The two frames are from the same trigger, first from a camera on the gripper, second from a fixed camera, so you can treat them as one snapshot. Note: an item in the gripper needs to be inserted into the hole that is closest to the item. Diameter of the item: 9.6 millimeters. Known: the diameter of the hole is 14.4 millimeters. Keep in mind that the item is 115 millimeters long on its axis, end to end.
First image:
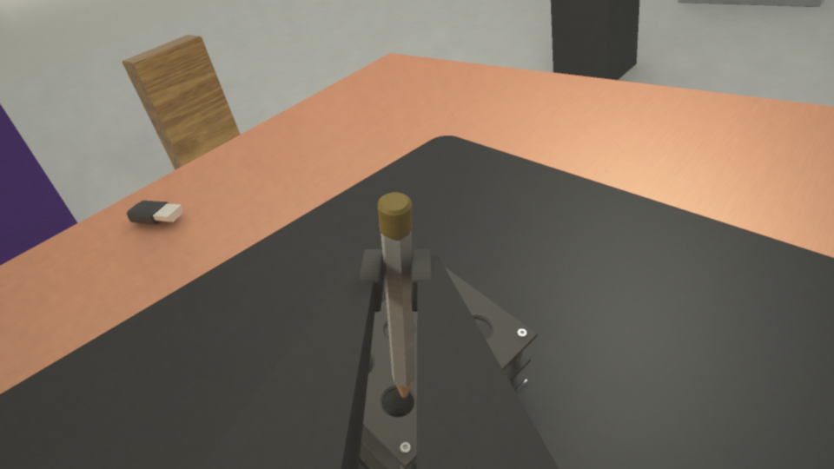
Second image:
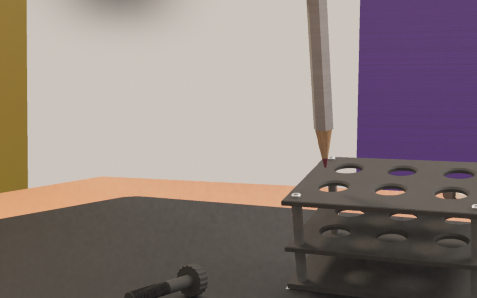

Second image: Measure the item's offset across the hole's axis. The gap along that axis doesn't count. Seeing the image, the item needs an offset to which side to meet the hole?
The right

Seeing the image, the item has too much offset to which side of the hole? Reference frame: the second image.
The left

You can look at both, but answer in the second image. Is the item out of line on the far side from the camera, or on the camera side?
On the camera side, 5.1 mm.

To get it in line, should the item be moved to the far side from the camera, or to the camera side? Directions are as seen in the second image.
To the far side from the camera, 5.1 mm.
